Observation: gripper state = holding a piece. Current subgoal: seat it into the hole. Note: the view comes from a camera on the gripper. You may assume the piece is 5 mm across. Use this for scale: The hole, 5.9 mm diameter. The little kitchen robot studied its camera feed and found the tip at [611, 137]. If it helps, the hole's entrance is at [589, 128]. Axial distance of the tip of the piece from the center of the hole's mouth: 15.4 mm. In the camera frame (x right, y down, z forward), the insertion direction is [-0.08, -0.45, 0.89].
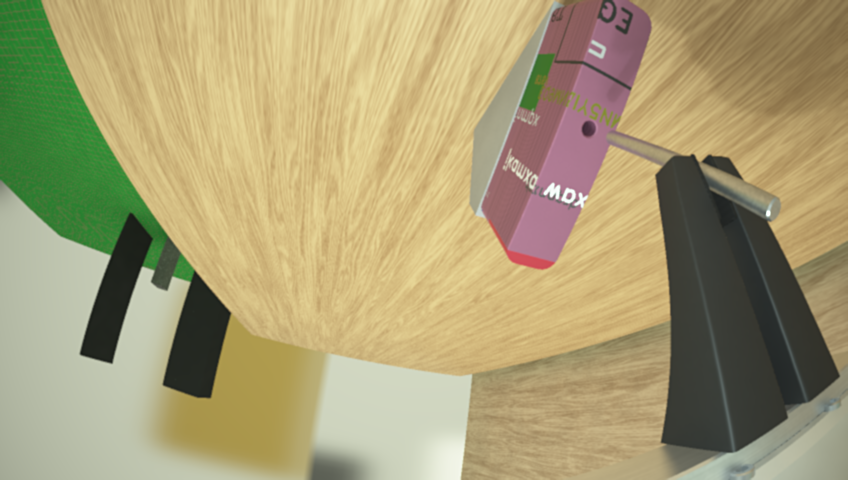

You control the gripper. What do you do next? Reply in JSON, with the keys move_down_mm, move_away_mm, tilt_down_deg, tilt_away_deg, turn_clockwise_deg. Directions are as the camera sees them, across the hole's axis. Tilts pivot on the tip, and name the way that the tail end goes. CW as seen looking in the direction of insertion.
{"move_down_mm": 0.1, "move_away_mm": 0.3, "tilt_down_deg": 2, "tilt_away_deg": 0, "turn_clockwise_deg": 0}
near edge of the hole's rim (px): [583, 126]
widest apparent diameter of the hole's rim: 16 px
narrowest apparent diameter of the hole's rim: 14 px
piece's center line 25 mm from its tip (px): [660, 156]
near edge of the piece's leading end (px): [606, 135]
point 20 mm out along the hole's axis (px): [620, 141]
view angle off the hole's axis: 31 degrees
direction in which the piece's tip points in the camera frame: [-0.08, -0.42, 0.90]
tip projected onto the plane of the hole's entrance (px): [589, 128]
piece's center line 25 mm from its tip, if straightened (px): [659, 158]
